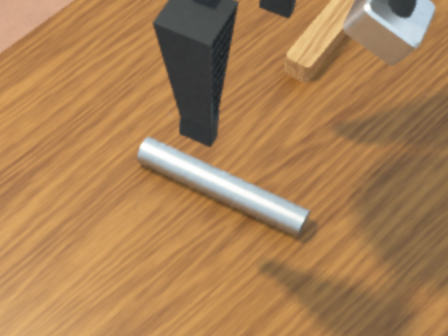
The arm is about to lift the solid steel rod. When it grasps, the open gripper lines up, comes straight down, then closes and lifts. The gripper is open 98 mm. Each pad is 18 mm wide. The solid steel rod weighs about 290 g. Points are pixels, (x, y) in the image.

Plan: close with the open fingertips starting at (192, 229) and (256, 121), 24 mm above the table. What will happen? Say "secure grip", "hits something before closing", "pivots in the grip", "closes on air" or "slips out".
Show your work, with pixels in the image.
Way in: clear.
Between the pads: nothing. They close 5 mm short of it.
Answer: closes on air
